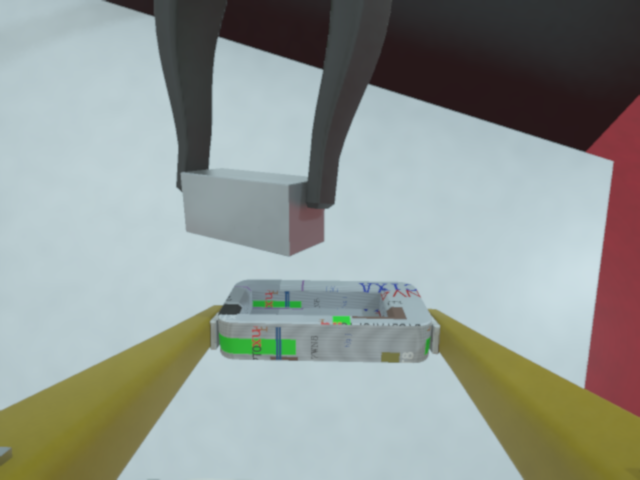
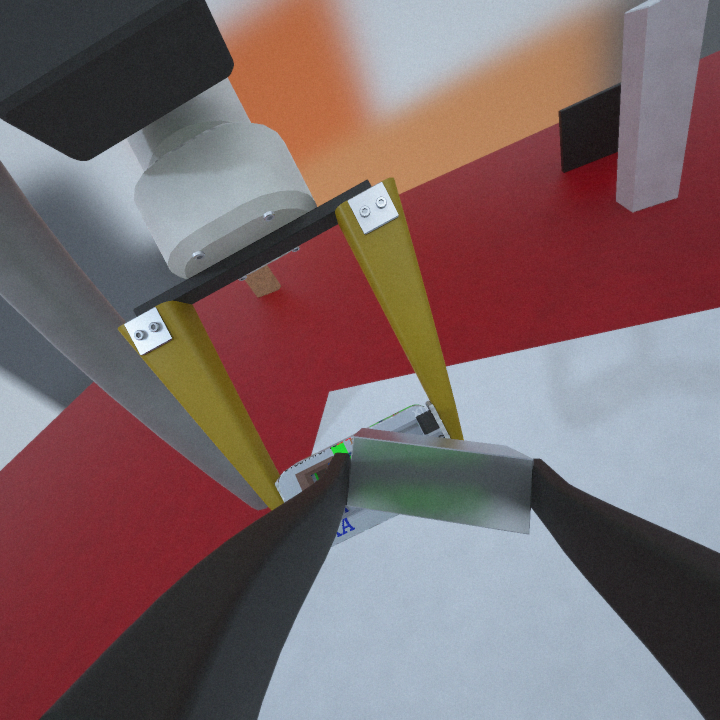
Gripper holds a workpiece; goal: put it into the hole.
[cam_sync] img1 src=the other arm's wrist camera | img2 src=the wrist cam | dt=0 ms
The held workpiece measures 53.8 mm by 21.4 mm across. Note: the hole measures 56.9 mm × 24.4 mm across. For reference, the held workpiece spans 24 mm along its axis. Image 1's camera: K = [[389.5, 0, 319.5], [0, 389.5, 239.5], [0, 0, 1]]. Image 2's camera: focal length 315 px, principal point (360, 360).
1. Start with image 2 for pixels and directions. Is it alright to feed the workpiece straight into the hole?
Not yet. Twist the workpiece 33° counterclockwise, as seen from its tail end. Shift the workpiece 22.6 mm left and 10.5 mm down in the image. Then slide it straight in.
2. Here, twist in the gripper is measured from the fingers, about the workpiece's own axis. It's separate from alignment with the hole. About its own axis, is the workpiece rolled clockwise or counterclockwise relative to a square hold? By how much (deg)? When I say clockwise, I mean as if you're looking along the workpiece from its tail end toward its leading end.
6° clockwise
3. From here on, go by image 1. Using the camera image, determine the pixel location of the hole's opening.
(315, 299)
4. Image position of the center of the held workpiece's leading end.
(252, 237)
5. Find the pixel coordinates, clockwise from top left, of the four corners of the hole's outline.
(251, 286), (380, 288), (388, 314), (239, 311)
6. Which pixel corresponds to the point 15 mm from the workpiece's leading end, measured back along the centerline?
(251, 199)
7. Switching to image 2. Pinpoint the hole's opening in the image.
(374, 474)
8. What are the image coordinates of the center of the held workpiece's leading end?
(429, 465)
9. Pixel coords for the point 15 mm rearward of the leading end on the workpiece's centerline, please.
(433, 475)
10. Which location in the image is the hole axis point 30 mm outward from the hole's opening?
(368, 495)
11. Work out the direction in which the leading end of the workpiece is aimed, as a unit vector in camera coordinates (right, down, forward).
[0.12, 0.10, 0.99]
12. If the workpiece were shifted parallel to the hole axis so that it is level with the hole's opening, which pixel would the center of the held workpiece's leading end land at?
(424, 452)
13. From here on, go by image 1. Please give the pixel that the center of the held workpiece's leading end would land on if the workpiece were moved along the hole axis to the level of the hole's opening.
(254, 297)
